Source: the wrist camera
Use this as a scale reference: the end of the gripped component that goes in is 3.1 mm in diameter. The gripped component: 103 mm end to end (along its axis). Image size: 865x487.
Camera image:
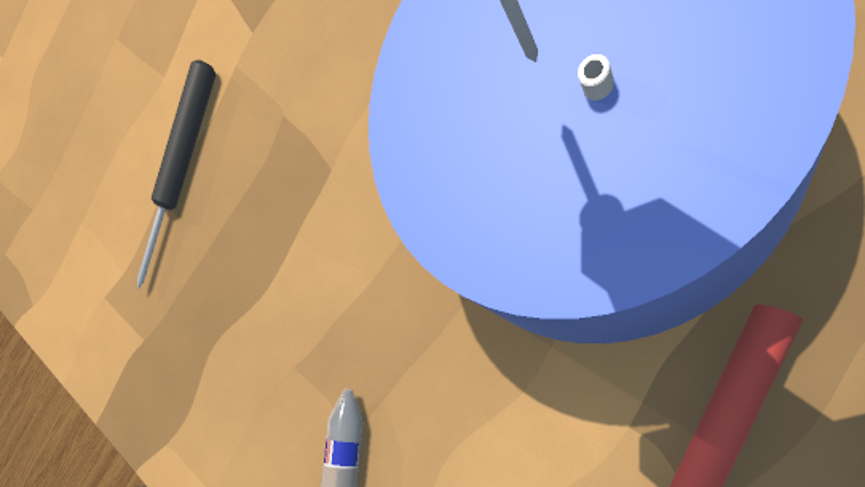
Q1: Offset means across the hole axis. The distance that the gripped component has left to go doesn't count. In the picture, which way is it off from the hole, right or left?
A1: left
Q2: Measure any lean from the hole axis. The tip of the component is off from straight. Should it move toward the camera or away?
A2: toward
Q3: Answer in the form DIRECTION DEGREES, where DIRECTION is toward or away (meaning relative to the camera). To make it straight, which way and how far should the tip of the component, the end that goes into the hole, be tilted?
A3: toward 5.6
